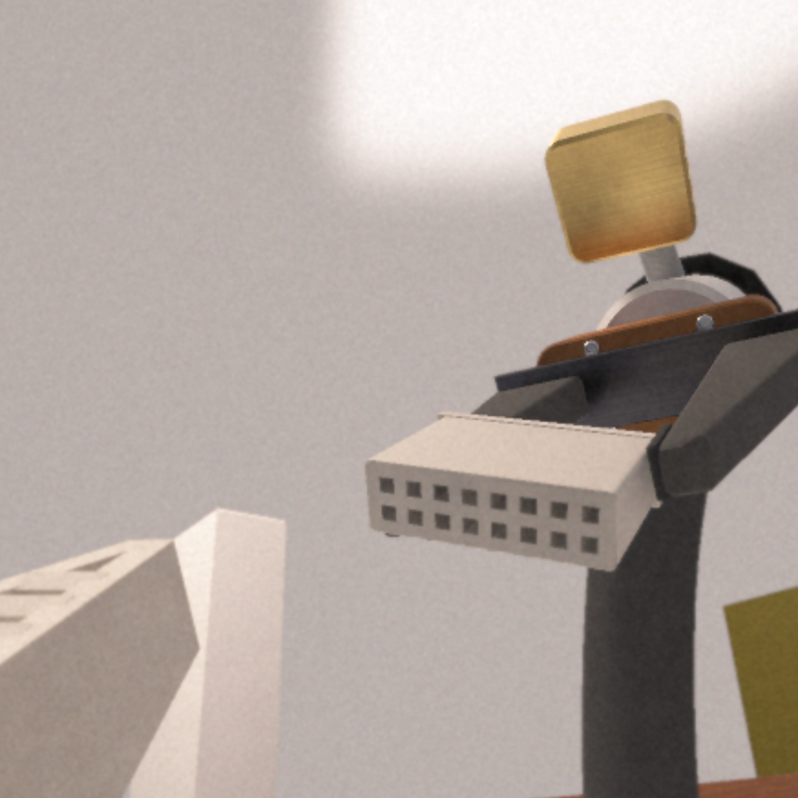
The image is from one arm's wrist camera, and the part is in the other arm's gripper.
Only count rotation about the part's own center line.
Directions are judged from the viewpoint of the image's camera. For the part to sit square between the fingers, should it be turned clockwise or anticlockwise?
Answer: anticlockwise
